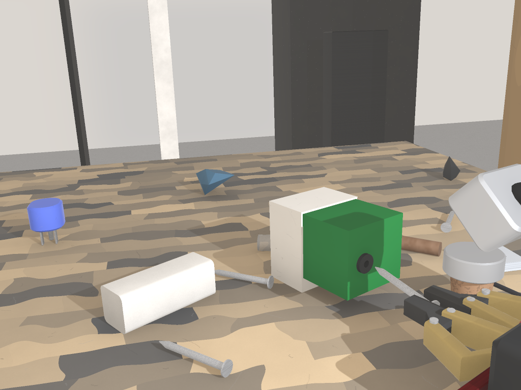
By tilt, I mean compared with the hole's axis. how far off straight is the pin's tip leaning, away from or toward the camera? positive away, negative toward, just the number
+5°
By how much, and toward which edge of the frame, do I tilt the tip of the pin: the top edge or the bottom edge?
10° toward the bottom edge
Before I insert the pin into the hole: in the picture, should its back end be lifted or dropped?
Lifted
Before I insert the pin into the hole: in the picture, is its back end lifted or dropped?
Dropped
